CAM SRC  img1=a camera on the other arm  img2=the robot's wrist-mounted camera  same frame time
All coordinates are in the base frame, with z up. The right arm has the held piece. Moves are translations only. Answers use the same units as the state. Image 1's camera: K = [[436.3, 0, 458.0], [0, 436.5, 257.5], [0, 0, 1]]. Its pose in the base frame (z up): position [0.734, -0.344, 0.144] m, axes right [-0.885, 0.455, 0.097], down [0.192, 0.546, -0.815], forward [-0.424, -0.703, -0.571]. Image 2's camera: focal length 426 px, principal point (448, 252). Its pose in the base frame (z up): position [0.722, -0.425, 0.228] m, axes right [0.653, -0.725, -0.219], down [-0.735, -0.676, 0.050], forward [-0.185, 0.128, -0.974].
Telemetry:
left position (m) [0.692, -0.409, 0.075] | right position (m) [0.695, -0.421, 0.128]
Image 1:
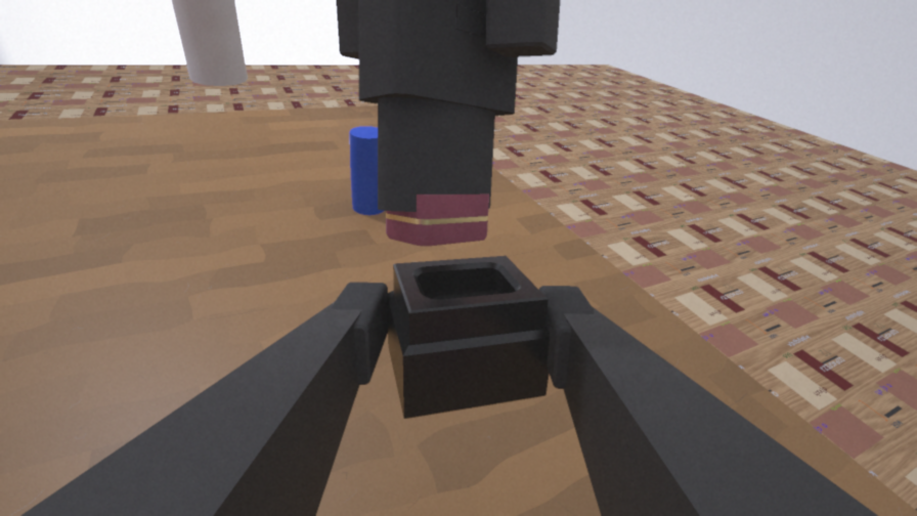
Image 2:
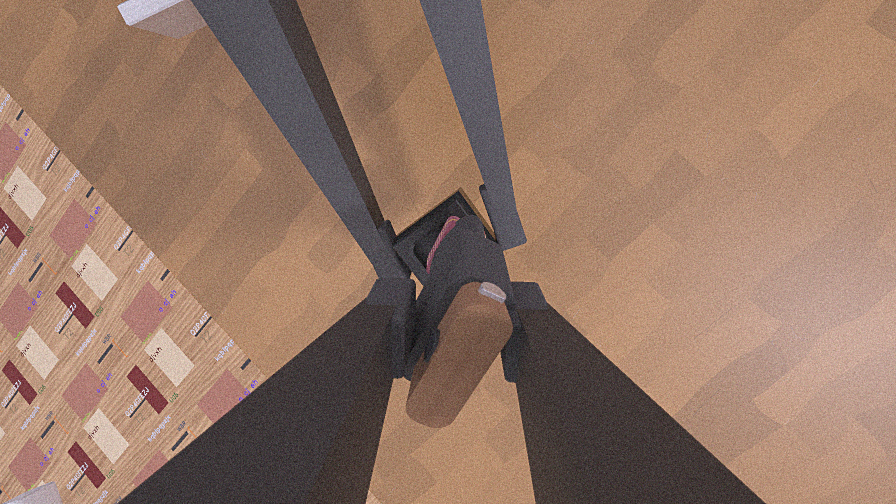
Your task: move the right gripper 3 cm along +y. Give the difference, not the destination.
[0.000, 0.030, 0.000]
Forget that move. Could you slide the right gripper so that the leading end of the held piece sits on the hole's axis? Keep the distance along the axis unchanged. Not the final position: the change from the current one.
[-0.006, 0.001, 0.000]
